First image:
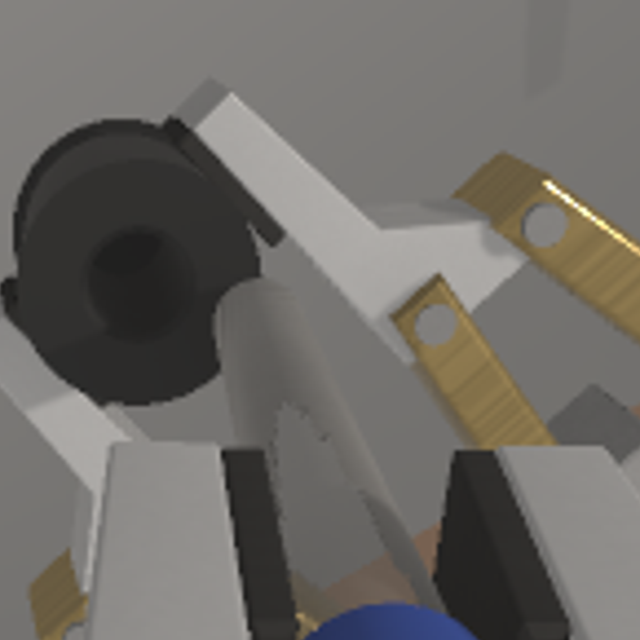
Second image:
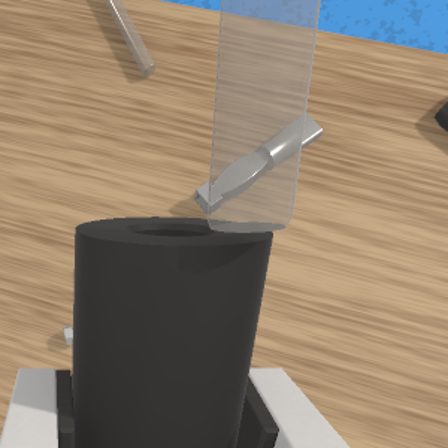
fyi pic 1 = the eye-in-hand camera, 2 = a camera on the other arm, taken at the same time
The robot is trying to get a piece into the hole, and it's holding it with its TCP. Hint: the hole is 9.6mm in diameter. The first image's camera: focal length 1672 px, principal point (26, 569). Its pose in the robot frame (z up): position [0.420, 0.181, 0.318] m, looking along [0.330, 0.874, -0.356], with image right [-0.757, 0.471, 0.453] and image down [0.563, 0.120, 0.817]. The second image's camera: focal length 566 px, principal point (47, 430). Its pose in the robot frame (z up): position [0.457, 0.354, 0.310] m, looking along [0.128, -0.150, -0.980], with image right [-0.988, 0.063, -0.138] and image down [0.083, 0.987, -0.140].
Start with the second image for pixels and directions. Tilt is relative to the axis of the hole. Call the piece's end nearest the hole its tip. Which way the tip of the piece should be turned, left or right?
It should be turned to the left.
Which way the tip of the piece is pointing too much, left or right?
It points too much to the right.
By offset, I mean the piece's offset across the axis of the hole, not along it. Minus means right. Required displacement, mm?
8 mm
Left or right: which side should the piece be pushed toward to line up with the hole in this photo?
left
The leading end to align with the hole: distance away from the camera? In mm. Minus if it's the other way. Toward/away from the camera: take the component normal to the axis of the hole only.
8
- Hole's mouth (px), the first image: (138, 285)
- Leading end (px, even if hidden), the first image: (257, 321)
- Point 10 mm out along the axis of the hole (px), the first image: (143, 300)
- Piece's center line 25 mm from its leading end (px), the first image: (277, 381)
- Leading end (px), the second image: (247, 227)
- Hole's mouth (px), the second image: (171, 229)
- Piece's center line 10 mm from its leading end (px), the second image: (258, 116)
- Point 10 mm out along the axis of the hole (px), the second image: (180, 135)
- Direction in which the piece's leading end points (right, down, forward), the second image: [0.06, 0.89, 0.45]
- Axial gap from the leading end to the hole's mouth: 2 mm
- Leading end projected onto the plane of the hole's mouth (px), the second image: (245, 243)
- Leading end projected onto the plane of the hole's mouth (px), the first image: (255, 318)
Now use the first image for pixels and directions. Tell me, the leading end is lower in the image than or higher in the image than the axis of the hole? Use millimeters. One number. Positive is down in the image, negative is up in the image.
3
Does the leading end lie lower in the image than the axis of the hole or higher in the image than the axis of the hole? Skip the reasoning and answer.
Lower
